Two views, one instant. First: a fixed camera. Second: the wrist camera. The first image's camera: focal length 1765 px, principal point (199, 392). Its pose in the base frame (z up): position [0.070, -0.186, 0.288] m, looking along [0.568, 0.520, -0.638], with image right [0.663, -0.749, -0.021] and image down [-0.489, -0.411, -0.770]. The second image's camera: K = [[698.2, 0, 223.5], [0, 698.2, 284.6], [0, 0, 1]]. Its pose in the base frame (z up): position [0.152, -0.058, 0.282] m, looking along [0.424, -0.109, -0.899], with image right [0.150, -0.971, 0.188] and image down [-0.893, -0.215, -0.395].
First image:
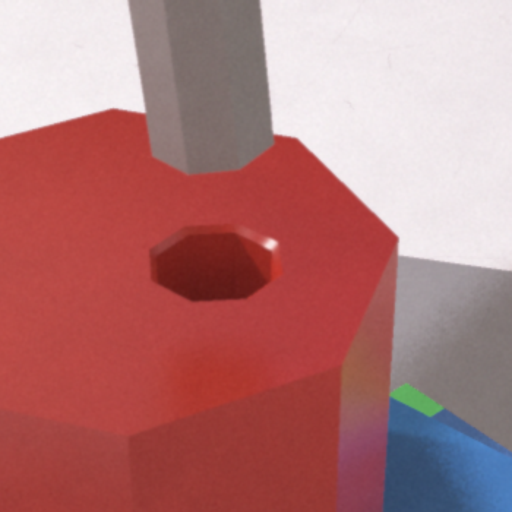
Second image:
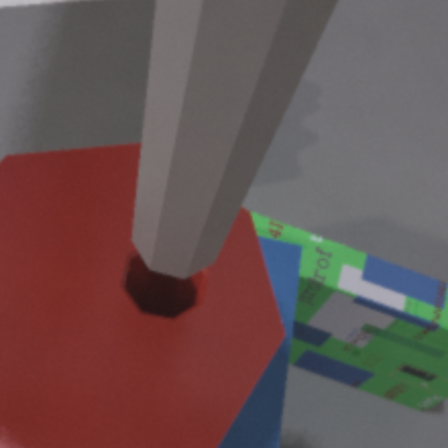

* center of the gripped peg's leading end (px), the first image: (212, 135)
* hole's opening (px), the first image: (215, 261)
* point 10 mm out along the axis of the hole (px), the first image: (214, 197)
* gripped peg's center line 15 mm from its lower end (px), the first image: (199, 31)
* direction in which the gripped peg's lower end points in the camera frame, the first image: [0.11, 0.71, 0.70]
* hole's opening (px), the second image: (165, 278)
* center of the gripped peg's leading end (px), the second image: (177, 235)
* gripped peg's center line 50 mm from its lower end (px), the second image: (222, 74)
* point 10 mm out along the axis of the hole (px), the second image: (171, 257)
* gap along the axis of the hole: 19 mm
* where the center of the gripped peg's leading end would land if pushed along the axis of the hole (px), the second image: (165, 279)
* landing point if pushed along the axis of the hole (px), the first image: (215, 261)
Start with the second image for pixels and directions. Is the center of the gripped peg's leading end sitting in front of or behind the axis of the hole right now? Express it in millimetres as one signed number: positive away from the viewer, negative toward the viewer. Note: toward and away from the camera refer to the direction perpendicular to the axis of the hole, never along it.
0
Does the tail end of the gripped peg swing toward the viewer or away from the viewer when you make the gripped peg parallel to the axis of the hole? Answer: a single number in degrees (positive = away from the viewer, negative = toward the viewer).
7
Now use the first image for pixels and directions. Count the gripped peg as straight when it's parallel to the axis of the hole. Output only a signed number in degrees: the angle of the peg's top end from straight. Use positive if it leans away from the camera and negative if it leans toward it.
-5
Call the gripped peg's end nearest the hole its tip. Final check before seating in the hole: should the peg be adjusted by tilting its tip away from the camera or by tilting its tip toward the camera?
It should be adjusted by tilting its tip 5° toward the camera.
